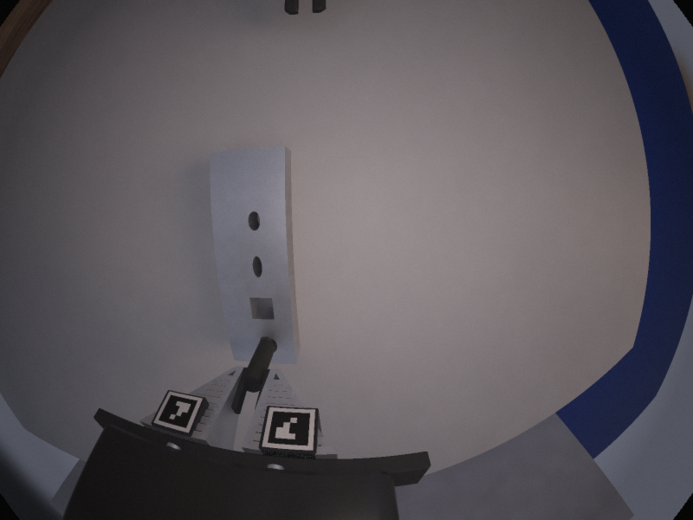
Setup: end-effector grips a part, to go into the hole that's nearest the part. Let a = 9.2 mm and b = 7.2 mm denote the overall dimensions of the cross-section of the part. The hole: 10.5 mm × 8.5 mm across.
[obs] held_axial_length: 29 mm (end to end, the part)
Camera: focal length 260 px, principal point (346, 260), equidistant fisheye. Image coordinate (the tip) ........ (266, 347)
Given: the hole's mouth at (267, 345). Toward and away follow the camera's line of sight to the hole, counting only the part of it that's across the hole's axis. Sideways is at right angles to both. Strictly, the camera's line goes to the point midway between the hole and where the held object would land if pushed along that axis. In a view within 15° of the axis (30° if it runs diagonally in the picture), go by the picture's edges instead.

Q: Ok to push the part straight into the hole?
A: Yes. It's lined up and straight, so push it straight in.
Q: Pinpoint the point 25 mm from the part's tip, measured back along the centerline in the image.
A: (253, 378)
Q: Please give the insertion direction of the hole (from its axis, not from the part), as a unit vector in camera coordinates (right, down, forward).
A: [-0.03, -0.25, 0.97]
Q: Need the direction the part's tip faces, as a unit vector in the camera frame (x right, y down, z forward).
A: [-0.03, -0.25, 0.97]
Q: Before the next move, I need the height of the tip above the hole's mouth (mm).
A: 2.1 mm
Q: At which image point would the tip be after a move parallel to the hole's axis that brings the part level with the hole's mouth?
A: (267, 344)
